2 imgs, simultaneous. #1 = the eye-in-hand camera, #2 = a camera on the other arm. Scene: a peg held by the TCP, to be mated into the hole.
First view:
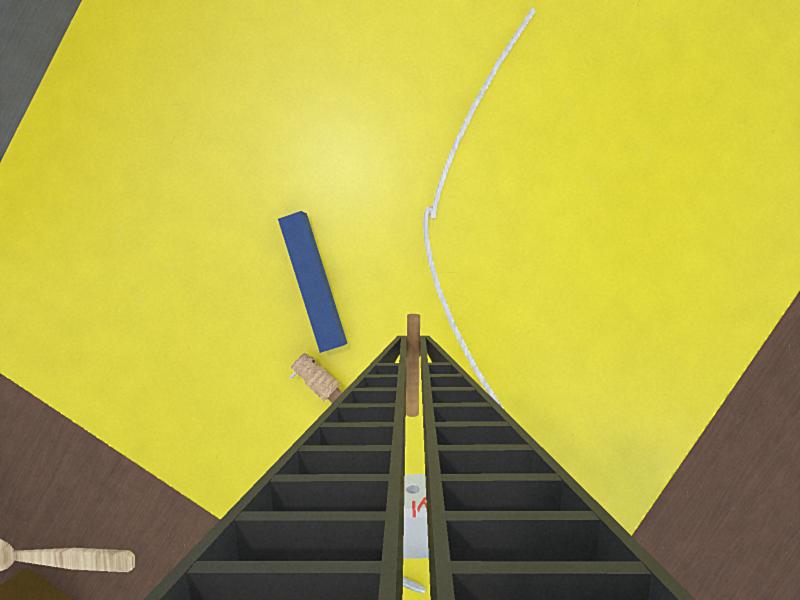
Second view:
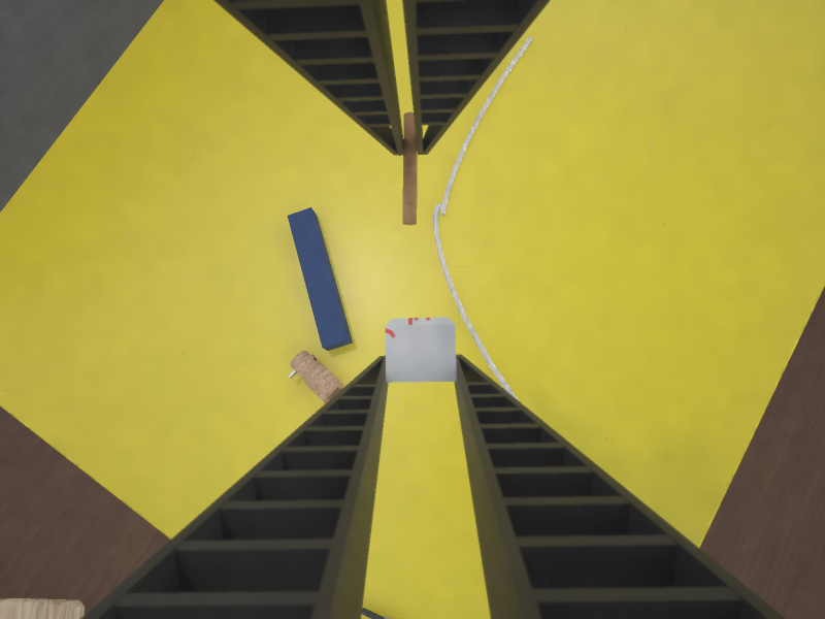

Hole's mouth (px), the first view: (412, 488)
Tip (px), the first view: (412, 414)
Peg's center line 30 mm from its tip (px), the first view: (413, 324)
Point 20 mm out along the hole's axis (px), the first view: (412, 435)
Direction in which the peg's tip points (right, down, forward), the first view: [-0.01, 0.98, 0.21]
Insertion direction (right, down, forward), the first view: [0.02, 0.97, 0.25]
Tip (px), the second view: (409, 223)
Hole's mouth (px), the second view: (410, 318)
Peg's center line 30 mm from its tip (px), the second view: (410, 124)
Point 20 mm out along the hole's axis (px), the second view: (409, 250)
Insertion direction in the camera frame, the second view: [0.02, 1.00, -0.03]
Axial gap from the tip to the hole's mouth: 27.9 mm
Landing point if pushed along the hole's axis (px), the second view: (411, 318)
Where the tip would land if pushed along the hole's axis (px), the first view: (413, 489)
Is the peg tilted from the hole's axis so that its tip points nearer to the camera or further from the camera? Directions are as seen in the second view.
Nearer
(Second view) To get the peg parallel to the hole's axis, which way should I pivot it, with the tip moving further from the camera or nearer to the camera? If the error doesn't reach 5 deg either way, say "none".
none
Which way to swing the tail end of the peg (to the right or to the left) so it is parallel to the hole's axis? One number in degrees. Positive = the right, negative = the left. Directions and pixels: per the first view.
-1
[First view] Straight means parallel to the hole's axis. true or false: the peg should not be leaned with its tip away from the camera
false
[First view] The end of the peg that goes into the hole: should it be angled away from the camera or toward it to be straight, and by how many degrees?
Away from the camera, 3°
